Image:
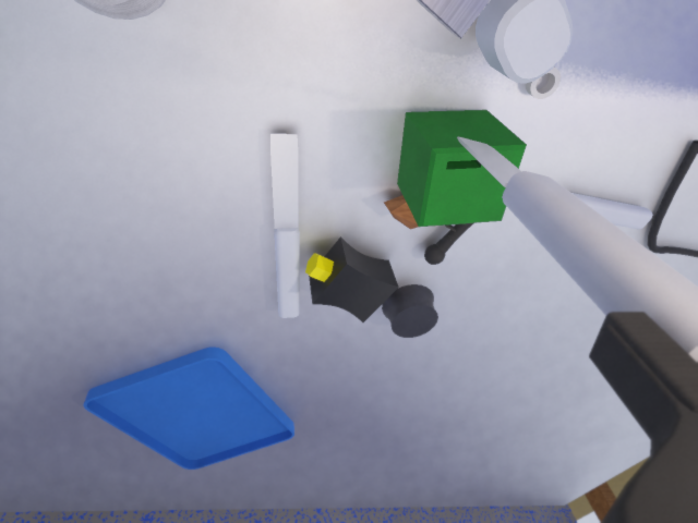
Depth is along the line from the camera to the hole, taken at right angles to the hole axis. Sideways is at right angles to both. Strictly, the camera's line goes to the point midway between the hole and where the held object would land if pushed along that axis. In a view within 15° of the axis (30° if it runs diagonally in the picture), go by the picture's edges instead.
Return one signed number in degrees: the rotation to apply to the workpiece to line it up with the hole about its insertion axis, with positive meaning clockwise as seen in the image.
-13.4
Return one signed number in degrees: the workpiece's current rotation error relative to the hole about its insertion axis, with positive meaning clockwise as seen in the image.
13.4
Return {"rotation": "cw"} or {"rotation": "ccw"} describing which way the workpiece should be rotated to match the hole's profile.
{"rotation": "ccw"}
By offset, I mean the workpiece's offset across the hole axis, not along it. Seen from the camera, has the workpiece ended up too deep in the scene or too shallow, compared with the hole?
Too shallow
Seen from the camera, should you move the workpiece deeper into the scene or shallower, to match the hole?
Deeper
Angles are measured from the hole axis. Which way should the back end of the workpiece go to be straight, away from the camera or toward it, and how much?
Away from the camera, 12.1 degrees.
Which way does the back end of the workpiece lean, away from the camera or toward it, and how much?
Toward the camera, 12.1 degrees.
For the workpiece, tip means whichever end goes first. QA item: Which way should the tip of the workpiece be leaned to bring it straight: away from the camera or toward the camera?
The tip should be leaned 12.1° toward the camera.
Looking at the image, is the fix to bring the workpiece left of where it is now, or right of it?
The fix is to bring it left.
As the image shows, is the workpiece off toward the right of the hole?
Yes
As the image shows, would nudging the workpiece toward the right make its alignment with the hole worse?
Yes
